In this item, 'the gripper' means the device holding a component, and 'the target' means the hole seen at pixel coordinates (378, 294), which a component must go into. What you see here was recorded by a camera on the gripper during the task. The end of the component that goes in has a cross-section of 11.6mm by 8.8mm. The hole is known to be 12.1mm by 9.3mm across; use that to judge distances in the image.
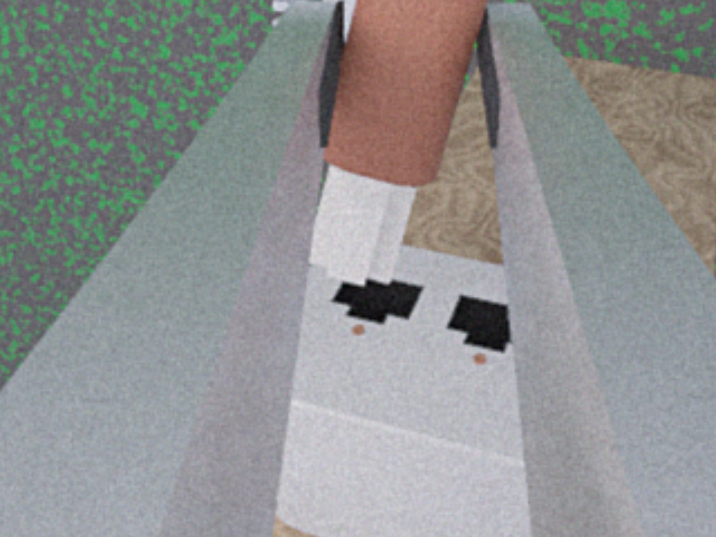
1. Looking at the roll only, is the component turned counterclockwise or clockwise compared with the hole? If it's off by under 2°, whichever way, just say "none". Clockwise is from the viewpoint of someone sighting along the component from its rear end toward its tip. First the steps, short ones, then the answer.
Across its tip, its midline runs from (308, 251) to (391, 272)
Matched to the hole, that would run from (311, 246) to (389, 277)
So it's rolled about 14° counterclockwise
So: Counterclockwise

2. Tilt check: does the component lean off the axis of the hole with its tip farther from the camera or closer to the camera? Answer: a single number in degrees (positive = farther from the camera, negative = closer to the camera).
-10

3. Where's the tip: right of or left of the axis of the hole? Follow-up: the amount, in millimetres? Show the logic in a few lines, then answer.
Tip at (349, 261), hole at (378, 294)
Gap along the axis ≈ 19.2 mm
Pushed straight in, it lands at (350, 371)
Its miss has a component of 27.5 px left
Scale that way ≈ 6.63 px/mm
Offset = 27.5 / 6.63 = 4.1 mm
So: Left, 4.1 mm

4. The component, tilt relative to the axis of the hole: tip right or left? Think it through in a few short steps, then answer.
Tip at (349, 261)
30 mm back along its center line: (406, 55)
If it were straight, that would be at (347, 64)
The difference has a component of 59.6 px right
At about 7.88 px/mm, that's 59.6 / 7.88 = 7.6 mm
Its rear end leans asin(7.6 / 30) = 15° that way, so its tip points left
So: Left

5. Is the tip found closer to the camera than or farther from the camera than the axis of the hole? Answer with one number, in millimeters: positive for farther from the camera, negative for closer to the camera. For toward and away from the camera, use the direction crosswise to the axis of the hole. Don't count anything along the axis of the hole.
-15.9

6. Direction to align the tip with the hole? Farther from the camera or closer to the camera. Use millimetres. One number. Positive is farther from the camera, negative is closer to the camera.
+15.9
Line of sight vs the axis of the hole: 50°
